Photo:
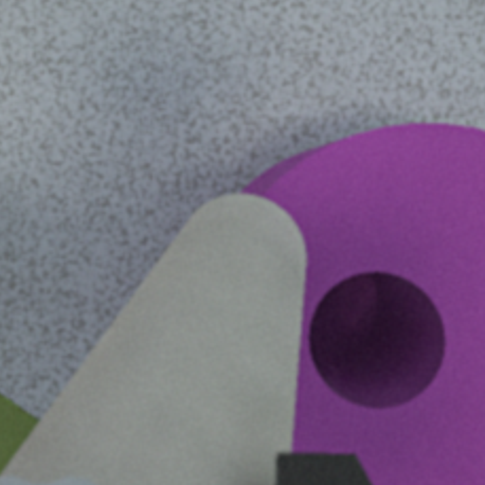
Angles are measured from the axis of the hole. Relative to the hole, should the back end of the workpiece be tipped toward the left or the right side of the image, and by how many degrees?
Toward the right side, 10 degrees
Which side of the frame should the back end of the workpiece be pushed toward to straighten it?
Right
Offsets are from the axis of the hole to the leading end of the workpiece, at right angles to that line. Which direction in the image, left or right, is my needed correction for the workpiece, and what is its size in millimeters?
Right, 32 mm
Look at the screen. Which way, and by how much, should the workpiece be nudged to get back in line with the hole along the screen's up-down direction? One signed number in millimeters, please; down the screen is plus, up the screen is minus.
+20 mm
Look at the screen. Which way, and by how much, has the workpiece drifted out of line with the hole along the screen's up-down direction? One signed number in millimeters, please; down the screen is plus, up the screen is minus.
-20 mm
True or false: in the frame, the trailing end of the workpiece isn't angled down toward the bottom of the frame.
False
